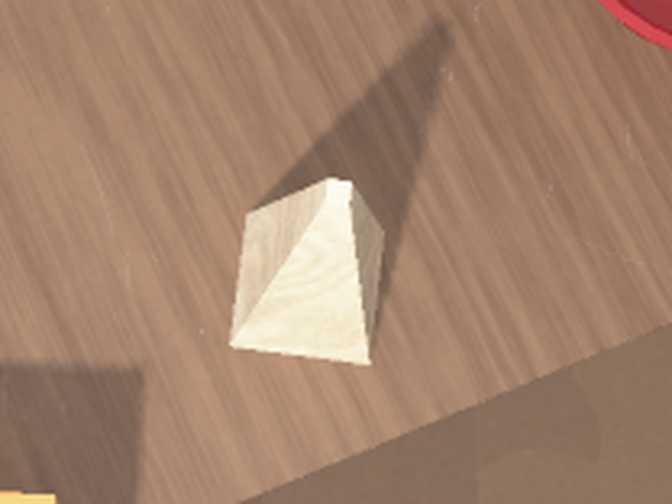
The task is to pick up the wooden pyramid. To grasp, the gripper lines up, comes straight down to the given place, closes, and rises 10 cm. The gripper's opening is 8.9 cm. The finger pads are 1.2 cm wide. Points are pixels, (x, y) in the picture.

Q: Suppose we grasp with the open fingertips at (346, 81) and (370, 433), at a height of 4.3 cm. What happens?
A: It's held firmly, and lifts cleanly.
